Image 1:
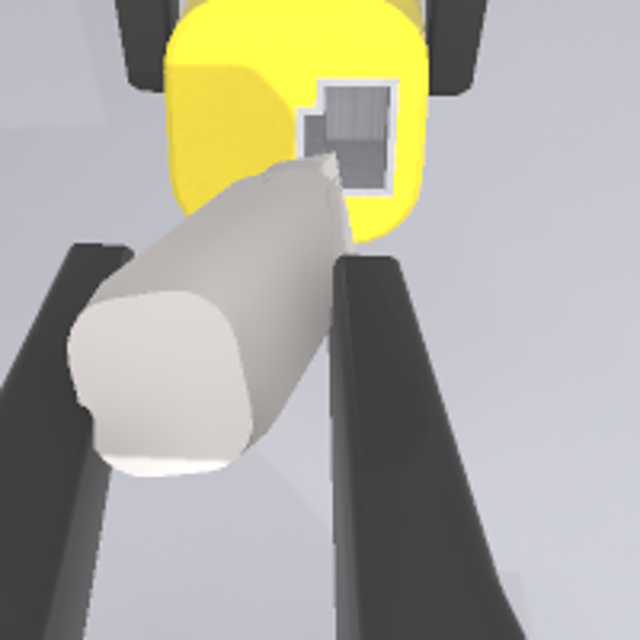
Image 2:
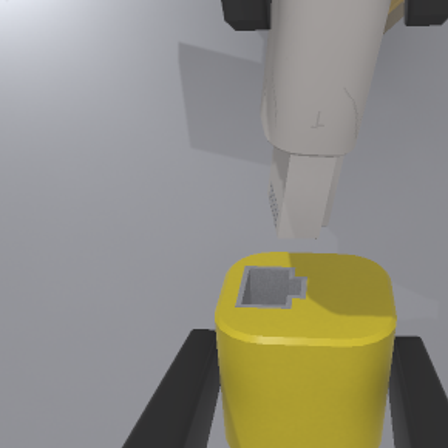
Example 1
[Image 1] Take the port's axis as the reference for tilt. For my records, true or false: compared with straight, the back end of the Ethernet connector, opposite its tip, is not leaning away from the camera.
True
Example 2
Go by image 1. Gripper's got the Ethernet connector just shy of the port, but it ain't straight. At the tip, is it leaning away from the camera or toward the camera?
Away
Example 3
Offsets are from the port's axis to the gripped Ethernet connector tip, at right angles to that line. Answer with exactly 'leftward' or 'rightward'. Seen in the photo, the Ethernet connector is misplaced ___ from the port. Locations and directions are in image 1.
leftward
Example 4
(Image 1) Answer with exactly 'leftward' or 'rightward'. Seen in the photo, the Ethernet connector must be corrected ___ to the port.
rightward
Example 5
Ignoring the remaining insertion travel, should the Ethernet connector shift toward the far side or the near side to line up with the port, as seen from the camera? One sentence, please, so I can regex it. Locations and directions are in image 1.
It should shift toward the near side.
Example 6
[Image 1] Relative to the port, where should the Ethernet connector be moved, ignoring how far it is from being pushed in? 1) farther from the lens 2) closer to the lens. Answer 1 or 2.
2
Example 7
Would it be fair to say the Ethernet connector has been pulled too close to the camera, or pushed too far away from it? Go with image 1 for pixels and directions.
pushed
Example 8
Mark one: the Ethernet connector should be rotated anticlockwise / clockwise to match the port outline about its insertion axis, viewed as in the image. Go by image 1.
clockwise
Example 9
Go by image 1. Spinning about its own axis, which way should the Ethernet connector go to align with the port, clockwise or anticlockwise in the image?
It should go clockwise.
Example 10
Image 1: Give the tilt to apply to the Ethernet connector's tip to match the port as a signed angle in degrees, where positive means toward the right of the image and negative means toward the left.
-9°
